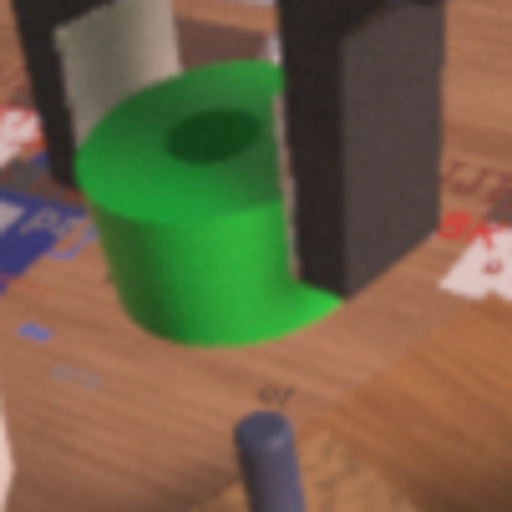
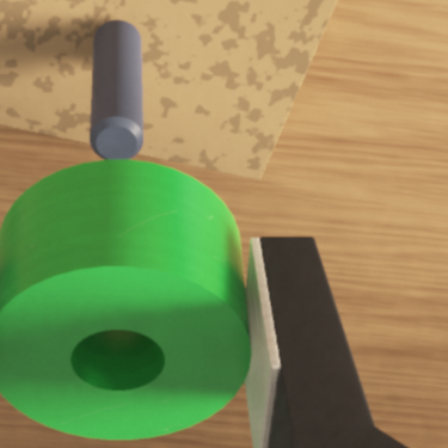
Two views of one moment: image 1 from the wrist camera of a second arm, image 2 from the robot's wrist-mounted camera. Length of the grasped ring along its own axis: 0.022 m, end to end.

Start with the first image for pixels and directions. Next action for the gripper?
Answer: Swing the grasped ring's rear end 3 degrees right and 2 degrees away from the camera, pivoting on its leading end. Move the grasped ring 1.6 mm left. Then guide it straight on.
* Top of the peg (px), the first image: (261, 425)
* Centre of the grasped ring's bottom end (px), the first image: (242, 260)
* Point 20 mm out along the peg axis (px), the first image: (243, 327)
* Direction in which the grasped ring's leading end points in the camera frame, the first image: [0.13, 0.67, 0.73]
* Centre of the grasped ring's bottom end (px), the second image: (119, 253)
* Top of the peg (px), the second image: (116, 143)
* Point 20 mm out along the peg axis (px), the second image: (115, 214)
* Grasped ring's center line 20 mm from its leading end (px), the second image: (117, 352)
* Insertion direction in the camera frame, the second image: [0.00, -0.70, 0.71]
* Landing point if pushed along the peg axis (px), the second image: (119, 135)
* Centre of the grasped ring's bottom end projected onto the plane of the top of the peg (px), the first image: (270, 421)
